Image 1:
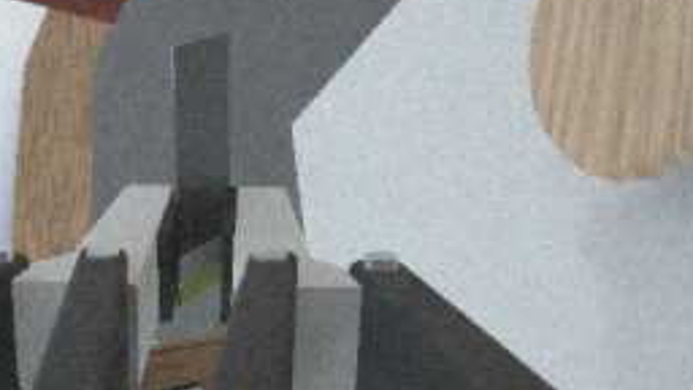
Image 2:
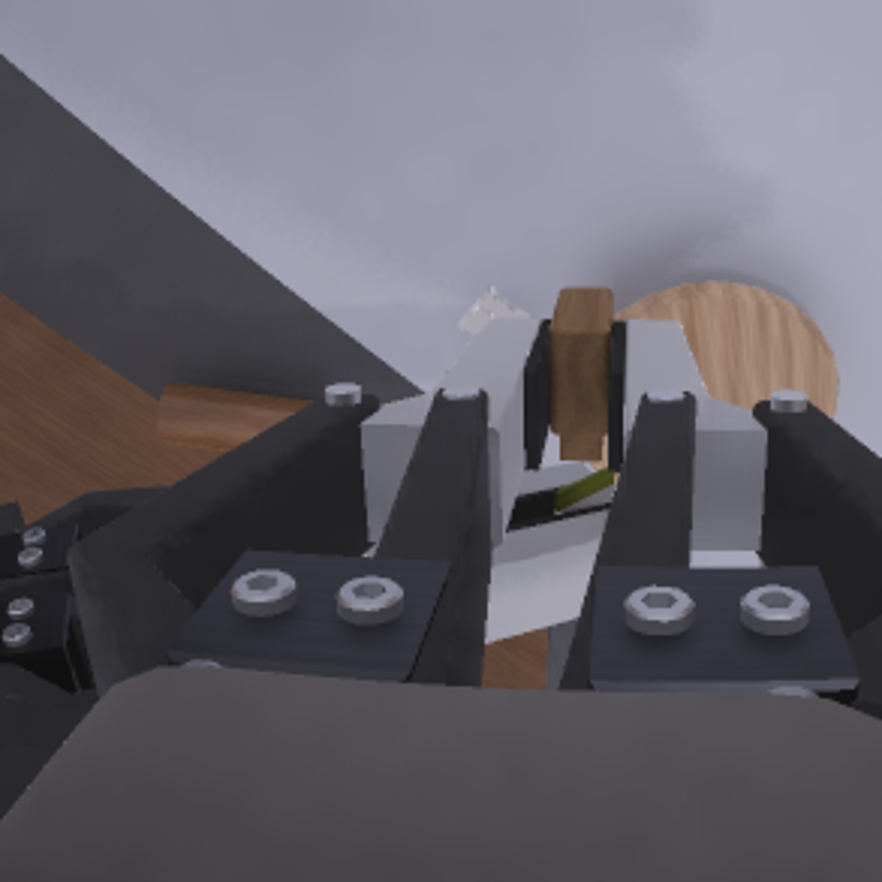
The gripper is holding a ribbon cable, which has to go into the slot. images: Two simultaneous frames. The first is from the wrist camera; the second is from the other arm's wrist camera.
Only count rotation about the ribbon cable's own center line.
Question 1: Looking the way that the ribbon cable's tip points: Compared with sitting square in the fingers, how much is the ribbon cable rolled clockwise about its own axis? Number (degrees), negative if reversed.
30
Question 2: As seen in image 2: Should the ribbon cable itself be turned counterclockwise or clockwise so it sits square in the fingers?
Clockwise
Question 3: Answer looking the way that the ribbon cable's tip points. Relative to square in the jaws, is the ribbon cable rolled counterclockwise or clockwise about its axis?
Clockwise
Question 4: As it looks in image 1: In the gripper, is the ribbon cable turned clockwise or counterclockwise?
Clockwise
